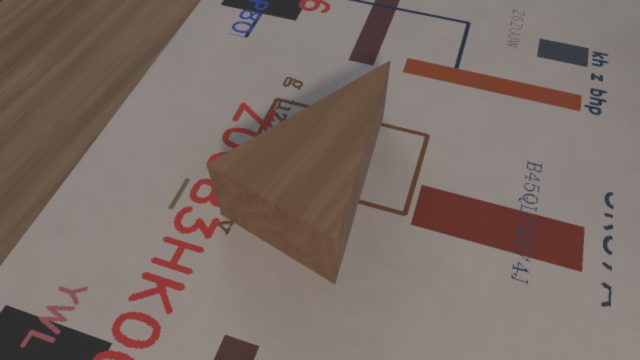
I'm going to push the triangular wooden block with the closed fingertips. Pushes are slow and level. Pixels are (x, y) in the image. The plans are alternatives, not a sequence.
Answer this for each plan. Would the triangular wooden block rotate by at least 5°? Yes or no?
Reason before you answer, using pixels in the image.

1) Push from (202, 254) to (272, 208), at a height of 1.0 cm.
Center of mass: (315, 174)
Looking along the push, its line passes 0.1 cm left of the center of mass.
That leaves almost no lever to turn it.
Answer: No

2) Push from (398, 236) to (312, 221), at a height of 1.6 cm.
Center of mass: (315, 174)
Looking along the push, its line passes 1.9 cm left of the center of mass.
Pushing on the left turns it clockwise.
Answer: Yes

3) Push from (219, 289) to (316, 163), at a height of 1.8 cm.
Center of mass: (315, 174)
Looking along the push, its line passes 0.1 cm left of the center of mass.
That leaves almost no lever to turn it.
Answer: No
